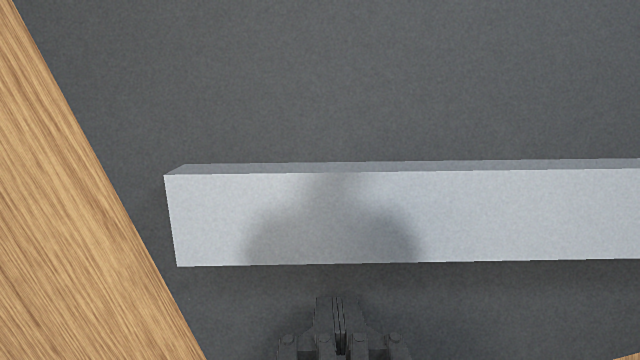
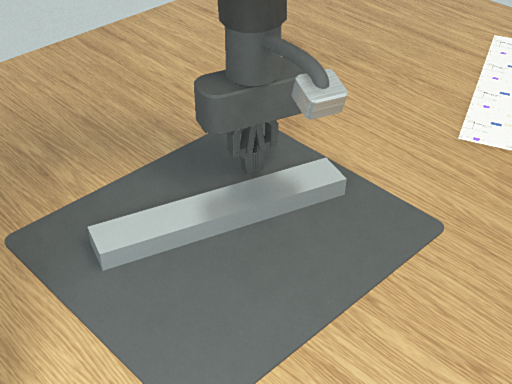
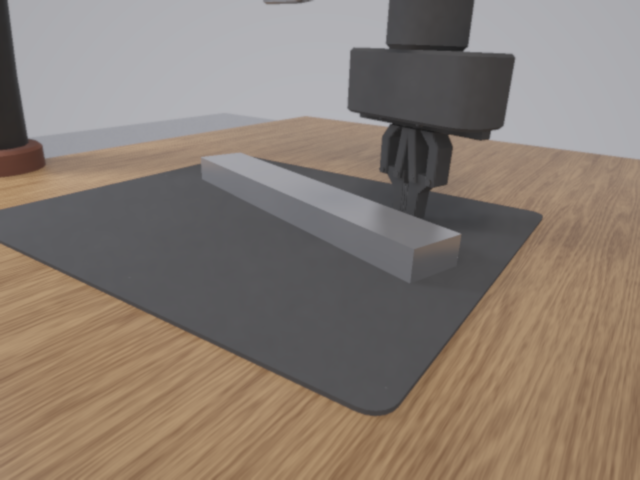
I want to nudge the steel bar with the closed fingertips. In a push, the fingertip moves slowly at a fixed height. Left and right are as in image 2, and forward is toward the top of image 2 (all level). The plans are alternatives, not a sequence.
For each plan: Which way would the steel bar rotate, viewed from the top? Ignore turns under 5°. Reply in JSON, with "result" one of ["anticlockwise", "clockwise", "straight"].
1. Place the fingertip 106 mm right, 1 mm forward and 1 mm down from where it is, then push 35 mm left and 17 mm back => {"result": "straight"}
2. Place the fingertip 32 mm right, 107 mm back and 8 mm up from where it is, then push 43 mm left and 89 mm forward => {"result": "anticlockwise"}
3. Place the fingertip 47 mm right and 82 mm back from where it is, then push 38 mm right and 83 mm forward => {"result": "anticlockwise"}
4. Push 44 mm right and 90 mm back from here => {"result": "clockwise"}
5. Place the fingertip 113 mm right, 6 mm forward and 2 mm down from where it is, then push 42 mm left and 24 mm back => {"result": "straight"}
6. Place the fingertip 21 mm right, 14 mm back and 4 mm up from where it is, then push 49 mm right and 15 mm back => {"result": "clockwise"}
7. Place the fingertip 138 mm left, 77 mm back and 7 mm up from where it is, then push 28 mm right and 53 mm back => {"result": "anticlockwise"}
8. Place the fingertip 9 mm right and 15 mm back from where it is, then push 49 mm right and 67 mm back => {"result": "clockwise"}
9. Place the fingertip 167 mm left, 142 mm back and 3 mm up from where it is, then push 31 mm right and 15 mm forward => {"result": "straight"}
